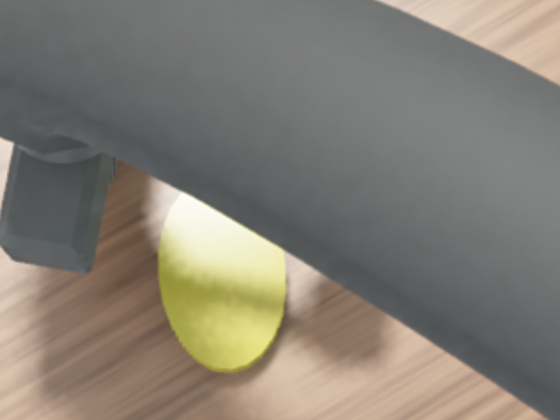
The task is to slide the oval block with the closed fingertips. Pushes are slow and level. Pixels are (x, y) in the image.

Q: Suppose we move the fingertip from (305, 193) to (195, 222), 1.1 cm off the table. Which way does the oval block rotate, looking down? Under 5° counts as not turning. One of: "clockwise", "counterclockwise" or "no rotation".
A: counterclockwise
